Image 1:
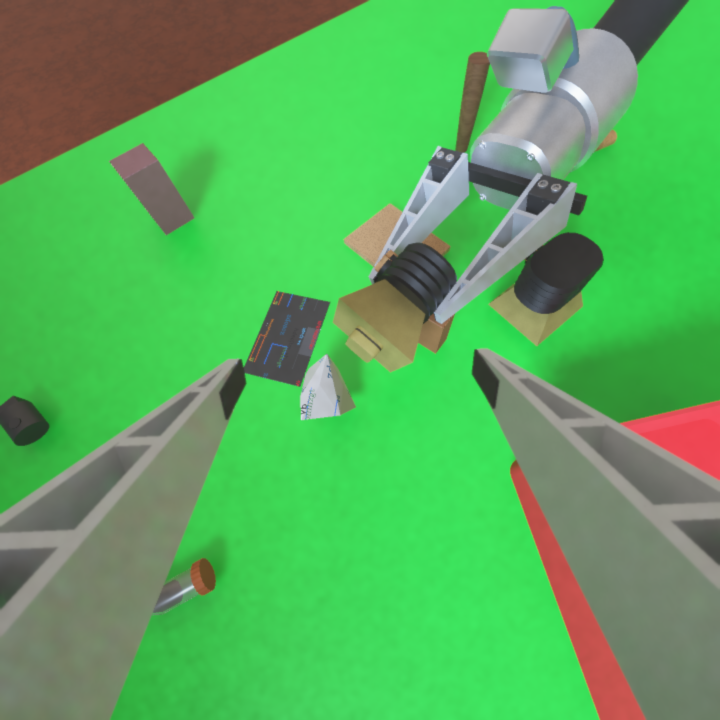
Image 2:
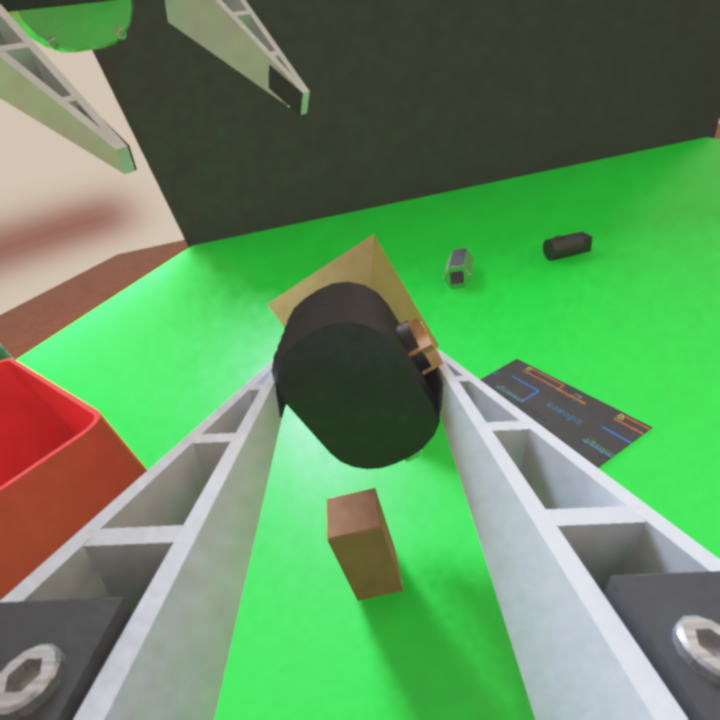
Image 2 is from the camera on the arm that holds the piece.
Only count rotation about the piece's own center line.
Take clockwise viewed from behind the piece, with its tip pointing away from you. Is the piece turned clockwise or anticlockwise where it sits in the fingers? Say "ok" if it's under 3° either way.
Anticlockwise

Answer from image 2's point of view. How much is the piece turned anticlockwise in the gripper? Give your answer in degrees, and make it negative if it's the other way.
30

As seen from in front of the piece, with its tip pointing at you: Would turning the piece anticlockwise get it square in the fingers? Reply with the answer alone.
Yes

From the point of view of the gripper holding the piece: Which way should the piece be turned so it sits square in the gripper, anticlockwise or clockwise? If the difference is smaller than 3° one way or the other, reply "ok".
Clockwise
